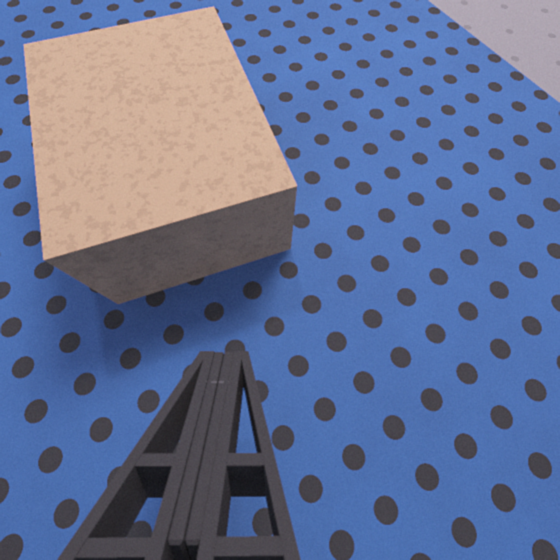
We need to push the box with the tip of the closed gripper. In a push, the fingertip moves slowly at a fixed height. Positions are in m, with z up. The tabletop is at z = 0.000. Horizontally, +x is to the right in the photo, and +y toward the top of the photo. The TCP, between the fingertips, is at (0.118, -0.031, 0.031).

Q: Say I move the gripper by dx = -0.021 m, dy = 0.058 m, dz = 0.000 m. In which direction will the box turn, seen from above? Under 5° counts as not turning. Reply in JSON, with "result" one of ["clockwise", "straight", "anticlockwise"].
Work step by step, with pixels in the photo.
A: The push goes from (225, 365) to (175, 192).
In the photo, it goes mostly up.
The center of mass is at (166, 153). Projected to the push's height, it's at (157, 133).
The push's line passes through the center of mass.
Pushing up, through the center of mass, slides it with almost no turn.
Answer: {"result": "straight"}
